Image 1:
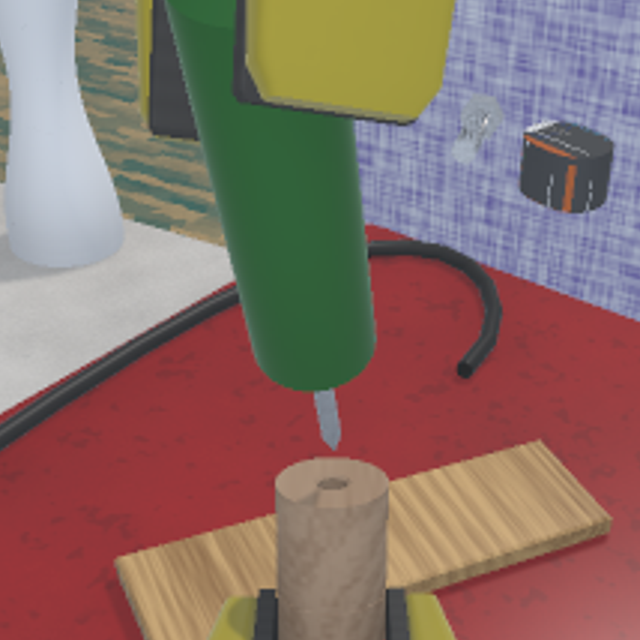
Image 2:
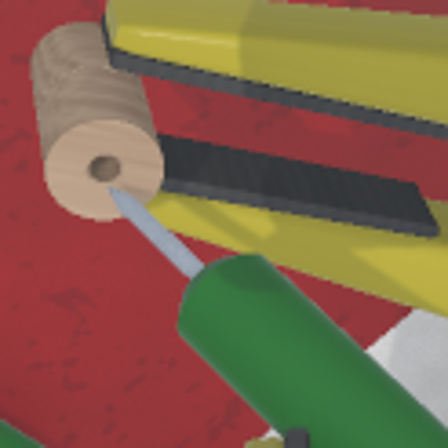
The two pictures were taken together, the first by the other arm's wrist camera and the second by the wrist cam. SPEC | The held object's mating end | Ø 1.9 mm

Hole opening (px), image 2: (105, 170)
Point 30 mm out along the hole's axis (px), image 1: (333, 183)
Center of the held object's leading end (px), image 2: (109, 187)
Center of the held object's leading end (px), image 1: (334, 449)
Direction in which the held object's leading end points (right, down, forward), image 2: [-0.72, -0.61, 0.34]
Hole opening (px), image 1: (332, 481)
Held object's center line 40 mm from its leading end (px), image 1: (280, 148)
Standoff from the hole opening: 3.6 mm
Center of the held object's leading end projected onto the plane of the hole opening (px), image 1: (333, 481)
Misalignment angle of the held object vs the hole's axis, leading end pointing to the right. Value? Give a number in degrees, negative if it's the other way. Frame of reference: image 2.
-27.2
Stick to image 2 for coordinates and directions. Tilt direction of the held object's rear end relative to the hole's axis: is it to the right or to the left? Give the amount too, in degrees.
Right, 27.2°
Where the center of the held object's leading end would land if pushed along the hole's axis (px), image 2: (105, 169)
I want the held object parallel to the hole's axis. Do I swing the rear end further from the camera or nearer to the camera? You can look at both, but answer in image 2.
Nearer
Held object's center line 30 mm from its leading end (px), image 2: (311, 382)
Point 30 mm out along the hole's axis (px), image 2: (141, 344)
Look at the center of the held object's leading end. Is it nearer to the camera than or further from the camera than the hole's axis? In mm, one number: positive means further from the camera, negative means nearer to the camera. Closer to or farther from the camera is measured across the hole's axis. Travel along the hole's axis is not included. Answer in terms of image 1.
0.1
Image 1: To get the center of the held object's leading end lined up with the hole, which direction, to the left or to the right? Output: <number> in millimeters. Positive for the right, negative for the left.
-0.1
